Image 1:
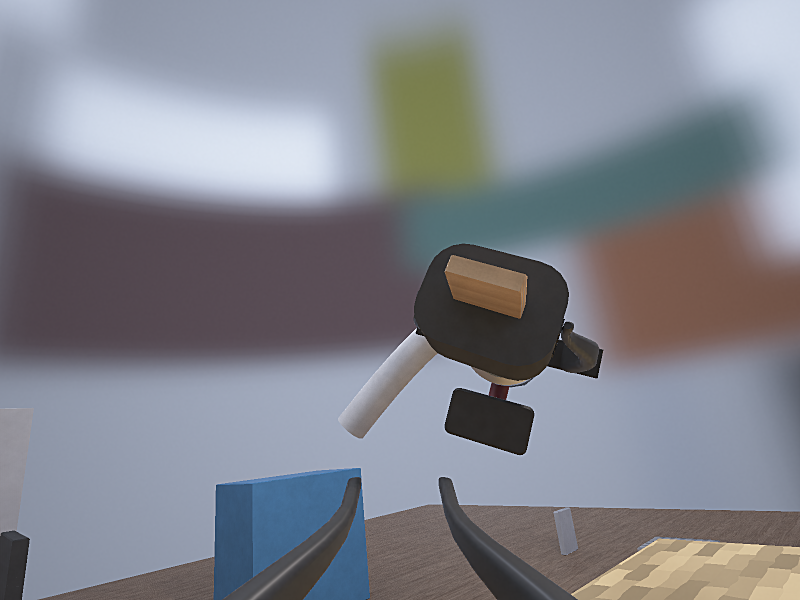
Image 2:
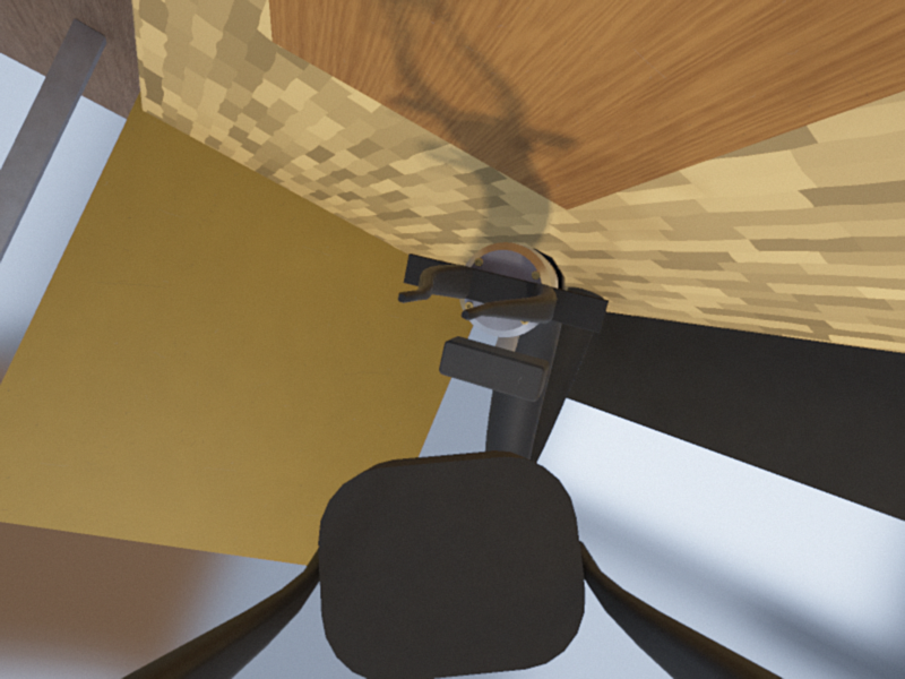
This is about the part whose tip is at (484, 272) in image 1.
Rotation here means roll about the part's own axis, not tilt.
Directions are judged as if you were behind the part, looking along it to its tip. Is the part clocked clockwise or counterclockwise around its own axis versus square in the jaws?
counterclockwise
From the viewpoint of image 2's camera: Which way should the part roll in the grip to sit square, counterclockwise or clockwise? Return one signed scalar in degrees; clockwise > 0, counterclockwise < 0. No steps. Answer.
5
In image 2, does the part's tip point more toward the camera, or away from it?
away
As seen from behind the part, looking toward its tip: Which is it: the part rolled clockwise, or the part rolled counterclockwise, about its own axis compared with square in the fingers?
counterclockwise
